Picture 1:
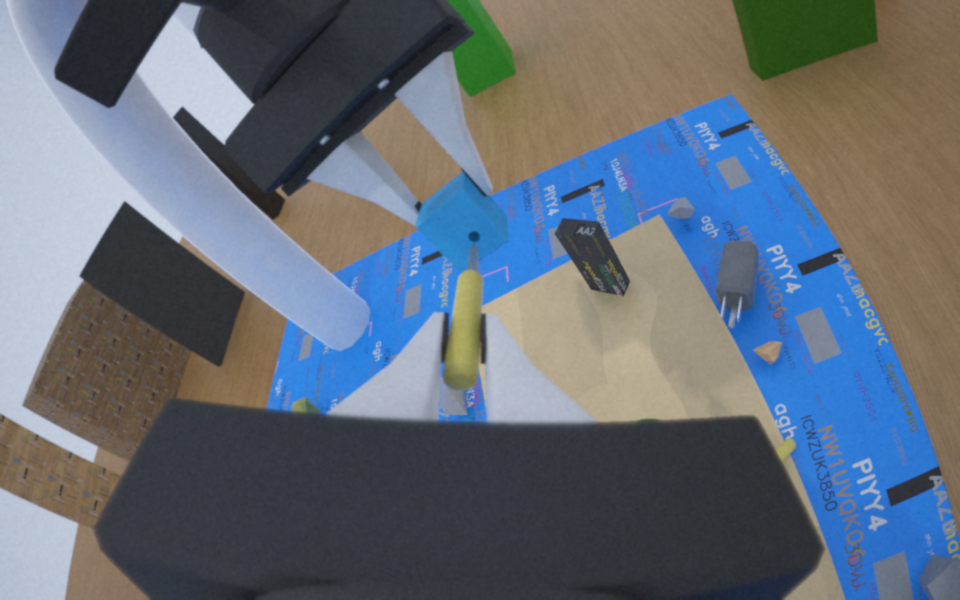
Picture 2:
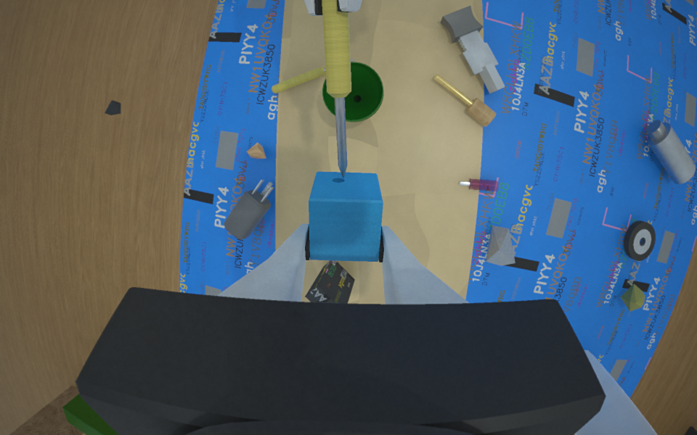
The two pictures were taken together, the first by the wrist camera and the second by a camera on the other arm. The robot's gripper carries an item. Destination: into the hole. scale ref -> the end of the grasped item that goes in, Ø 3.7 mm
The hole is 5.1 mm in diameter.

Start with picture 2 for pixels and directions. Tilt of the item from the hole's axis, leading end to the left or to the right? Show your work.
Leading end at [343, 177]
50 mm back along its center line: [337, 53]
If it were straight, that would be at [346, 52]
The difference has a component of 9.4 px to the left
At about 2.75 px/mm, that's 9.4 / 2.75 = 3.4 mm
Its rear end leans asin(3.4 / 50) = 4° that way, so its leading end points to the right
So: right
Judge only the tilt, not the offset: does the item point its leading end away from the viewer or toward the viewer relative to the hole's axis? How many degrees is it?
5 degrees away
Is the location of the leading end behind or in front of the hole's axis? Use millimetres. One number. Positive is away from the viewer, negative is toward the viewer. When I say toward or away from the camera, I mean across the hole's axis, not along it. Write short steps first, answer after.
Picture 2: leading end at [343, 177], hole at [338, 180]
Picture 1: leading end at [474, 243], hole at [474, 236]
Let g be the gap along the axis, d the offset away from picture 2's camera, and s the offset to the right in picture 2
s ≈ 2.0 mm
In picture 2 it looks 1.1 mm out along the axis: 0.94 g + 0.35 d = 1.1
In picture 1 it looks 0.5 mm across the axis (right is positive): 0.71 d - 0.7 s = 0.5
Solving: g = 0.2 mm, d = 2.7 mm
So: 2.7
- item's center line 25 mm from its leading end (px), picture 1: [471, 268]
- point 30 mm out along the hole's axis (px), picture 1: [470, 274]
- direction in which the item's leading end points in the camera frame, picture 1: [0.03, -0.48, 0.88]
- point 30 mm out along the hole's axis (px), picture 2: [340, 105]
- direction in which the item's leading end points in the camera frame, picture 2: [0.04, 0.85, 0.52]
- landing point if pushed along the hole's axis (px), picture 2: [343, 178]
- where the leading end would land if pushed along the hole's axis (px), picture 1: [474, 243]
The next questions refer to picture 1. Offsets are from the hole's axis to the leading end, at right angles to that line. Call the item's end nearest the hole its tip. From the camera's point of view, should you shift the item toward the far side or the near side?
The near side
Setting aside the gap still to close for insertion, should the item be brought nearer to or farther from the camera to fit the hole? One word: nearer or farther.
nearer
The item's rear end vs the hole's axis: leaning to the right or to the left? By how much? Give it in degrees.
1 degree left
